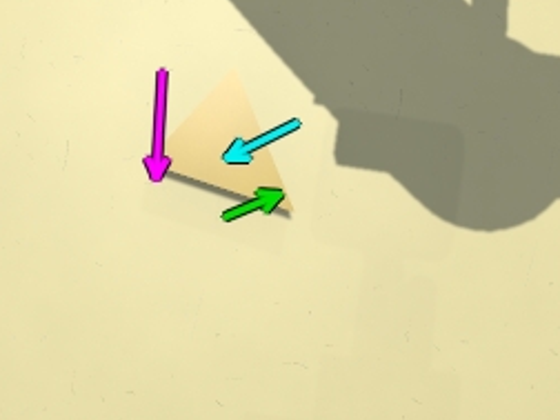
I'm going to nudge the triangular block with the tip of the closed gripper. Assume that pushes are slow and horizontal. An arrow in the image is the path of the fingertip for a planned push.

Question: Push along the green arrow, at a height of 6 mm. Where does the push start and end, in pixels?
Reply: From (226, 216) to (279, 194)

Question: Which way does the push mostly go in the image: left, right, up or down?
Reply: right

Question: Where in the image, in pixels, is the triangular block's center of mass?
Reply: (224, 147)

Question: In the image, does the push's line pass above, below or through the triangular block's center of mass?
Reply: Below it

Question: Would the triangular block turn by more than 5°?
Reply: Yes.
